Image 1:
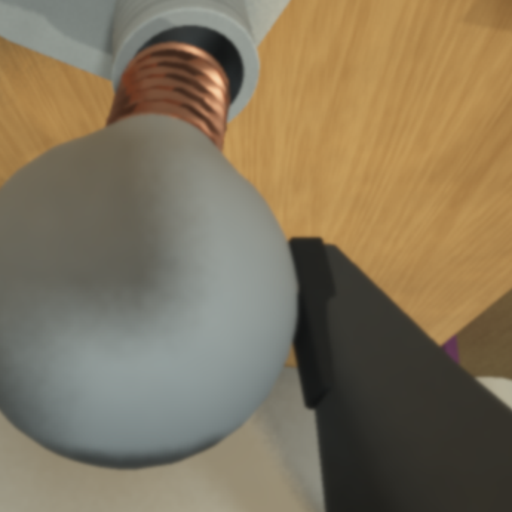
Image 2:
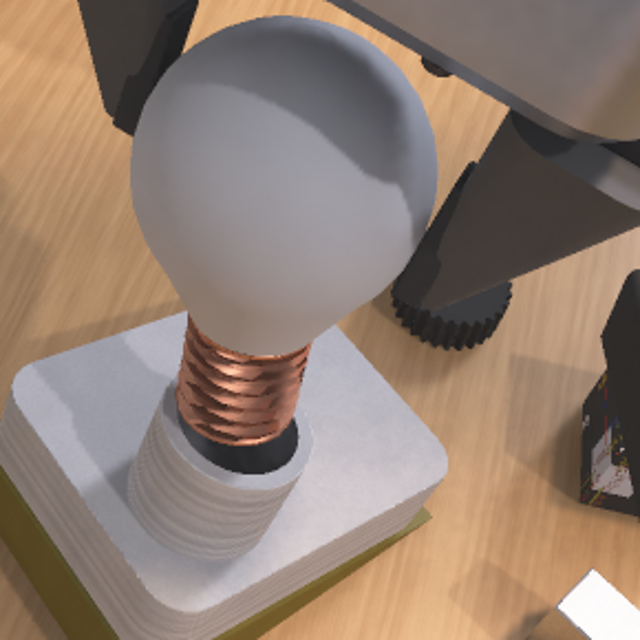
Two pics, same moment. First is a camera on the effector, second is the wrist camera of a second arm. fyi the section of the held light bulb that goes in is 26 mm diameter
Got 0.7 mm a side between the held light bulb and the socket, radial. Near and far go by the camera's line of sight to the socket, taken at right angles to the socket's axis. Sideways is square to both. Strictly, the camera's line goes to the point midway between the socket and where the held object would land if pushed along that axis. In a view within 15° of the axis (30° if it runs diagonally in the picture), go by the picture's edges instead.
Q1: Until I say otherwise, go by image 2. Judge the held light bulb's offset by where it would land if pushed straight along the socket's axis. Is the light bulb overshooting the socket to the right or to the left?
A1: left
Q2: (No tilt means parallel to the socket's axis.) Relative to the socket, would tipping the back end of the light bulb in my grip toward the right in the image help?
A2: Yes
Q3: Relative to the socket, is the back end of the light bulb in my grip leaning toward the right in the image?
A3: No
